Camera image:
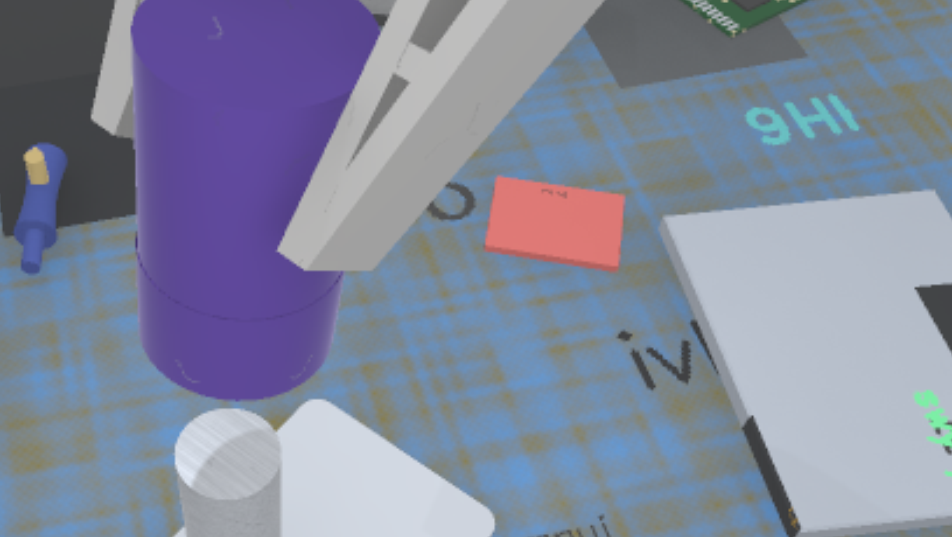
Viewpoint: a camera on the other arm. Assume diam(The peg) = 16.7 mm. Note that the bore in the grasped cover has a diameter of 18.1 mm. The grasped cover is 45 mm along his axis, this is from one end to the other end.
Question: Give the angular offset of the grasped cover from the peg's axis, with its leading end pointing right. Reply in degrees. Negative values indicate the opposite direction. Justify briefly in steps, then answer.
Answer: Leading end at (236, 326)
30 mm back along its center line: (248, 147)
If it were straight, that would be at (227, 161)
The difference has a component of 22.1 px right
At about 8.86 px/mm, that's 22.1 / 8.86 = 2.5 mm
Its back end leans asin(2.5 / 30) = 5° that way, so its leading end points left
So: -5
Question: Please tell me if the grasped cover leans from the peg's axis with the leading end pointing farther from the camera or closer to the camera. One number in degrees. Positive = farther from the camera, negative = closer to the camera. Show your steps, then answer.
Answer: Leading end at (236, 326)
30 mm back along its center line: (248, 147)
If it were straight, that would be at (227, 161)
The difference has a component of 14.8 px farther from the camera
At about 6.29 px/mm, that's 14.8 / 6.29 = 2.4 mm
Its back end leans asin(2.4 / 30) = 5° that way, so its leading end points closer to the camera
So: -5
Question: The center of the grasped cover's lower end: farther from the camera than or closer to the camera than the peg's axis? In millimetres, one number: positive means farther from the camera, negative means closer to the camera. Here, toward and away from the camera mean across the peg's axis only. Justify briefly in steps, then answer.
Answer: Leading end at (236, 326), peg at (227, 452)
Gap along the axis ≈ 28.2 mm
Pushed straight on, it lands at (241, 436)
Its miss has a component of 15.4 px farther from the camera
Scale that way ≈ 5.45 px/mm
Offset = 15.4 / 5.45 = 2.8 mm
So: 2.8
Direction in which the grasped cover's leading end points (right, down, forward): [-0.05, 0.61, 0.79]
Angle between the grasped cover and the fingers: 34 deg
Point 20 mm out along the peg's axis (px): (222, 379)
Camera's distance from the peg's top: 17.0 cm
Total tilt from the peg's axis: 7 deg
